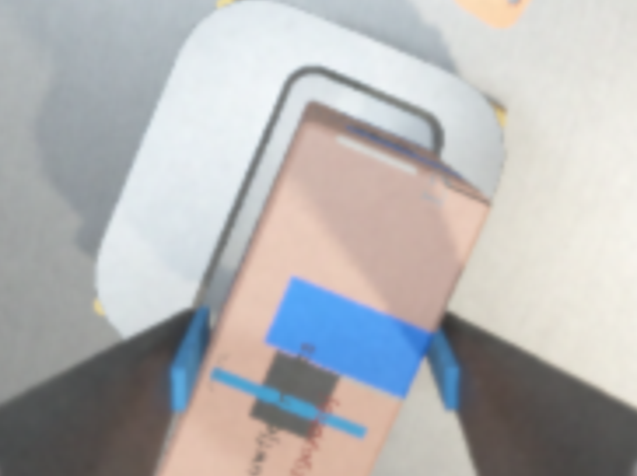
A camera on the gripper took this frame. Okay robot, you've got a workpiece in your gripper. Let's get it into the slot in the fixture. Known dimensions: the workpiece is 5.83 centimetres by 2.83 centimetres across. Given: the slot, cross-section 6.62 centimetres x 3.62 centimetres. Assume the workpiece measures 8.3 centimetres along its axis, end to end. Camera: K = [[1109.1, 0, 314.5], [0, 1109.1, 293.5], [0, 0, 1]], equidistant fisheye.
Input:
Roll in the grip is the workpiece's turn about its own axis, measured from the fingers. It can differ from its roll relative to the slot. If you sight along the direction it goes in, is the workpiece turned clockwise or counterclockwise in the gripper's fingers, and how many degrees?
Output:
Clockwise, 23 degrees
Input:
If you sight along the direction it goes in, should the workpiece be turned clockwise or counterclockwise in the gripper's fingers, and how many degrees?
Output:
Counterclockwise, 23 degrees
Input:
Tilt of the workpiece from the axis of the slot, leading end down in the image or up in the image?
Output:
Up
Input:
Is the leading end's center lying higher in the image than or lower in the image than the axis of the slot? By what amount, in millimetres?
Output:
3 mm lower
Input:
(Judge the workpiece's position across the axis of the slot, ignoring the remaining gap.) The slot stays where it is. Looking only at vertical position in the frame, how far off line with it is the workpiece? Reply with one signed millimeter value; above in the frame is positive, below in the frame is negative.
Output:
-3 mm
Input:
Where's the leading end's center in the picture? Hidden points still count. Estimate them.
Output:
[316, 250]
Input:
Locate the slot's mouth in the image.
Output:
[316, 226]
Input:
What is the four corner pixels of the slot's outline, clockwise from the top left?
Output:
[300, 65], [443, 126], [332, 384], [191, 326]
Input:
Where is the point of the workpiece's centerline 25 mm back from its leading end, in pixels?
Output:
[316, 272]
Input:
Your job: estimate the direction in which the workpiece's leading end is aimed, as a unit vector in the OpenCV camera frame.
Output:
[0.00, -0.21, 0.98]
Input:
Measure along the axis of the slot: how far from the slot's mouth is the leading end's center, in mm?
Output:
Can't tell exactly from nearly end-on: probably 12 to 39 mm. A look from the side would help.
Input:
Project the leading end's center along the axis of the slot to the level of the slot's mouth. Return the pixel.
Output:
[316, 241]
